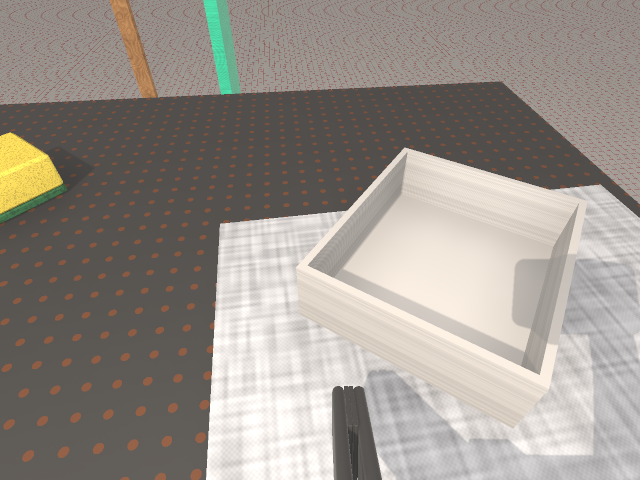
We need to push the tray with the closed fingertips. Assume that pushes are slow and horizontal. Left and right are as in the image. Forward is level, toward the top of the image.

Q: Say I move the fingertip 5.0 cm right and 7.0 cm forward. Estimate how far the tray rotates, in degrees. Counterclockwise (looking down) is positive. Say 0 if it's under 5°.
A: 0
